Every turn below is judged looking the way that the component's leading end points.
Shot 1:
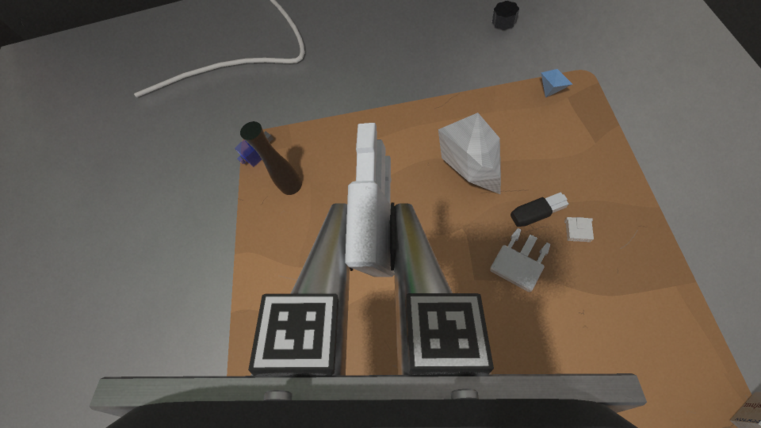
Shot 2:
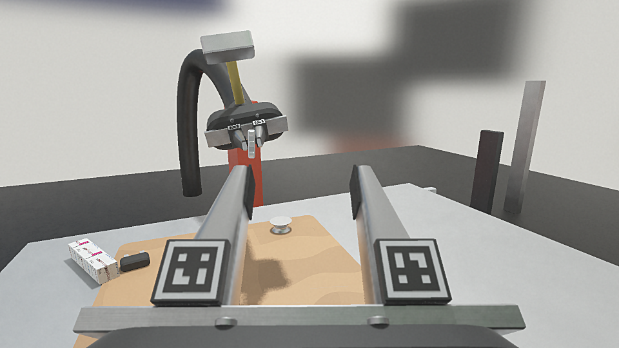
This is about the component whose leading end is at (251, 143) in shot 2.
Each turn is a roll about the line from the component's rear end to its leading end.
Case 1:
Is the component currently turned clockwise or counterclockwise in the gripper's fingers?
Counterclockwise
